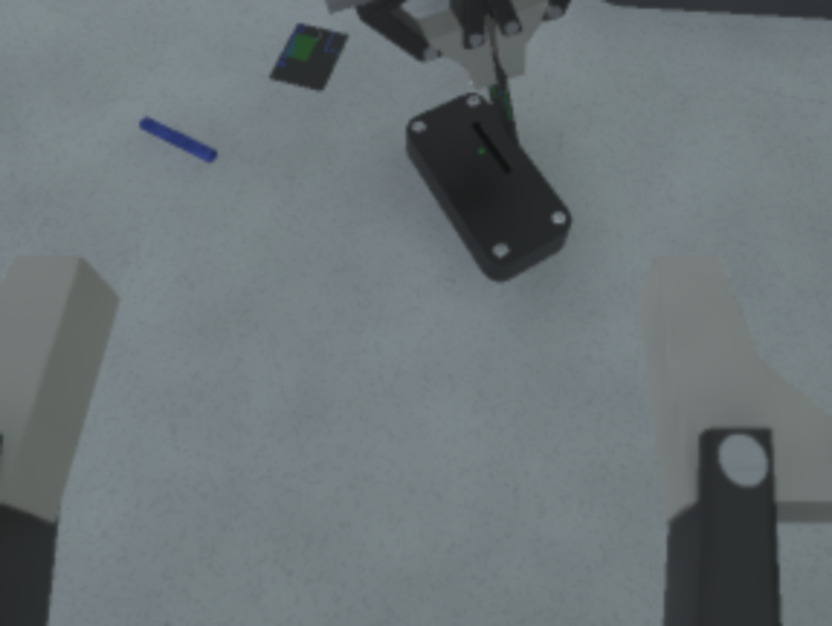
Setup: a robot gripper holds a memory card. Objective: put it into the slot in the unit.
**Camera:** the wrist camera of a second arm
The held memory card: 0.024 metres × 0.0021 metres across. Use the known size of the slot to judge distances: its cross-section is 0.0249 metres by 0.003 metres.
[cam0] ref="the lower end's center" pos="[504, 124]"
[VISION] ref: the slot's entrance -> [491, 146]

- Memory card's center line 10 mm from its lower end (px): [500, 104]
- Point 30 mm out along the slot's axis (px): [498, 100]
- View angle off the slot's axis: 33 degrees
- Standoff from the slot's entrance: 20.5 mm
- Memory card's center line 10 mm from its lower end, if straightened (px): [507, 108]
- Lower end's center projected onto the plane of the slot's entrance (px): [500, 155]
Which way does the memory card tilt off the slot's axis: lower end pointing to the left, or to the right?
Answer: Right
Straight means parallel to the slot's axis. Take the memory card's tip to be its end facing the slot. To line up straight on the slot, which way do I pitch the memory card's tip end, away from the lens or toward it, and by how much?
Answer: Away from the lens, 12°
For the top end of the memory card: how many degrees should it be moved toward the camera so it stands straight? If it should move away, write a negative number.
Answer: +12°
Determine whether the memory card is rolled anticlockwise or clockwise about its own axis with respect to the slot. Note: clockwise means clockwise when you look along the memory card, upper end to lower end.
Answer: Clockwise
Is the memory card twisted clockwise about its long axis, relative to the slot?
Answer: Yes
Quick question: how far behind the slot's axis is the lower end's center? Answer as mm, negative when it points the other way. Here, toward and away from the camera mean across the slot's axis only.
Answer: -3.4
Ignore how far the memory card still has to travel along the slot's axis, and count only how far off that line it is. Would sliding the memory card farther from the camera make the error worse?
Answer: No
